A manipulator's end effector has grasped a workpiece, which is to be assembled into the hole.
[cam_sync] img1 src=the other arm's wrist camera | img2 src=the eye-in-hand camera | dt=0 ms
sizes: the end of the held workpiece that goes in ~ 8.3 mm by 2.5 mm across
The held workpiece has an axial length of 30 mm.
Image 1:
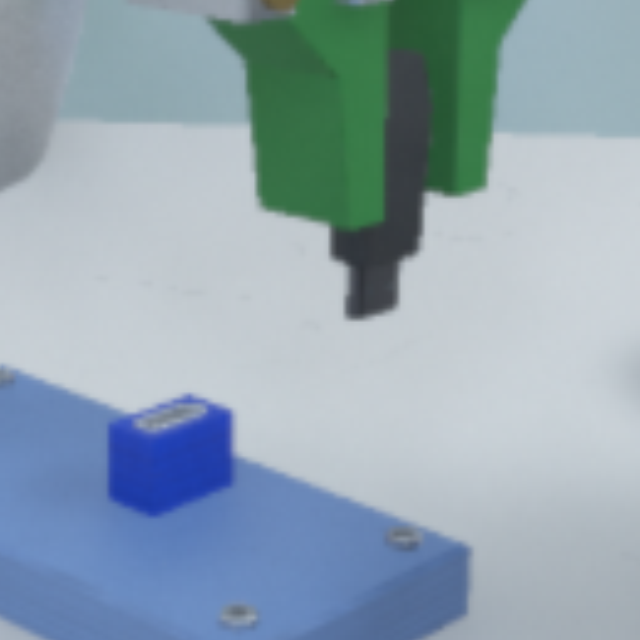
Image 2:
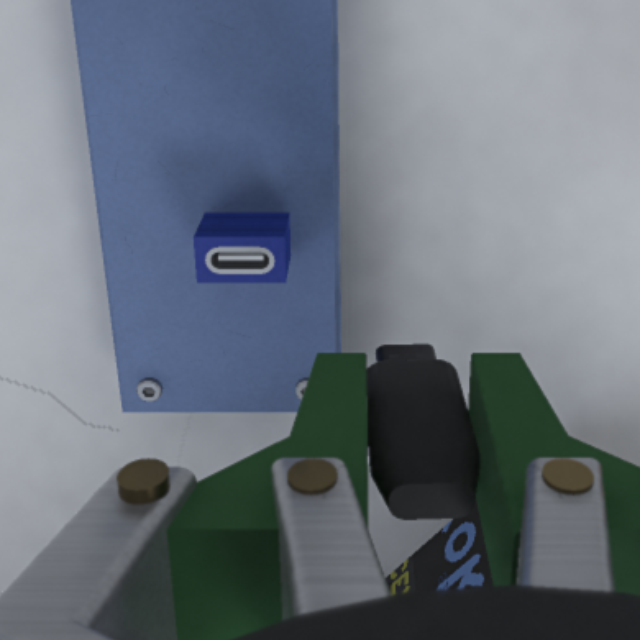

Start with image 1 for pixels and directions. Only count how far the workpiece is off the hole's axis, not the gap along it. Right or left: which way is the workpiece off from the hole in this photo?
It's off to the right.
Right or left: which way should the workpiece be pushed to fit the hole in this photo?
It should be pushed to the left.
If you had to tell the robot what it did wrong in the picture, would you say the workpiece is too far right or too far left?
I'd say it's too far right.
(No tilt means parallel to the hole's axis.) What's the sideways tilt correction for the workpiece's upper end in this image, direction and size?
Left, 2°
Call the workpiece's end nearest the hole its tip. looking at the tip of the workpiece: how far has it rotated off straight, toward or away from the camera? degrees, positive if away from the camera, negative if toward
-2°
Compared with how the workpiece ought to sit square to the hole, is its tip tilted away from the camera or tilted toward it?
Toward it
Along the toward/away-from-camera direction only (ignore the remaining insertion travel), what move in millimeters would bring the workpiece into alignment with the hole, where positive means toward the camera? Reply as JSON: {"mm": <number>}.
{"mm": 10.9}
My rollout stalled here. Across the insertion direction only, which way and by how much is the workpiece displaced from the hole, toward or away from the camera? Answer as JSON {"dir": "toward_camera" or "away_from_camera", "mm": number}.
{"dir": "away_from_camera", "mm": 10.9}
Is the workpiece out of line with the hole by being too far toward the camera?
No
